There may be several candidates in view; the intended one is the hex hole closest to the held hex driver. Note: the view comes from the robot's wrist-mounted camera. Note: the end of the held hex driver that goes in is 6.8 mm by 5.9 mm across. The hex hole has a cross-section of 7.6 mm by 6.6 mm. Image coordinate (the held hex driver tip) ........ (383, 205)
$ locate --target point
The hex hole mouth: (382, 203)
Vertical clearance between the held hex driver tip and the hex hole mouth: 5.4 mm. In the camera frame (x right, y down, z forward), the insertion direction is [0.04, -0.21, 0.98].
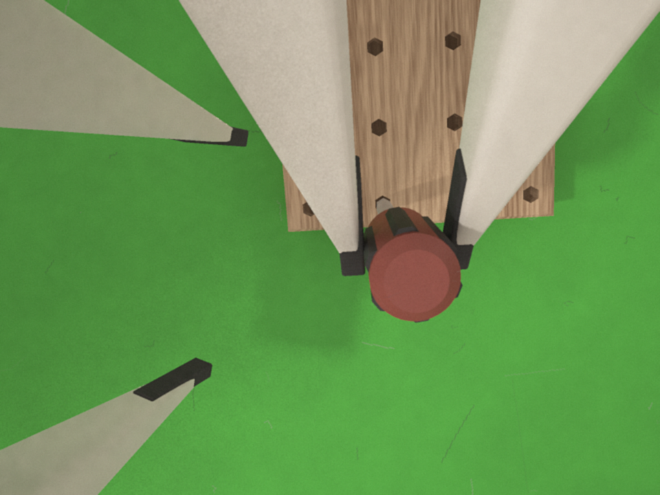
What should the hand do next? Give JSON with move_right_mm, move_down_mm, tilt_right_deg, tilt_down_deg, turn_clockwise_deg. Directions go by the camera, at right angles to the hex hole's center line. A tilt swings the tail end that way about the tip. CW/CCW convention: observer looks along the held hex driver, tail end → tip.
{"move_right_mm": 0.0, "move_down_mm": -0.1, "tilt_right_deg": 0, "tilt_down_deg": 0, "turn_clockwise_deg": 0}
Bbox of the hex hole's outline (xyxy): [375, 195, 390, 211]
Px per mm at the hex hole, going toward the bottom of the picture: 2.2
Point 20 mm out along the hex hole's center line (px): (385, 210)
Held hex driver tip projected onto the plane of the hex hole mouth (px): (382, 204)
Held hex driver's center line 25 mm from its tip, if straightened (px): (387, 214)
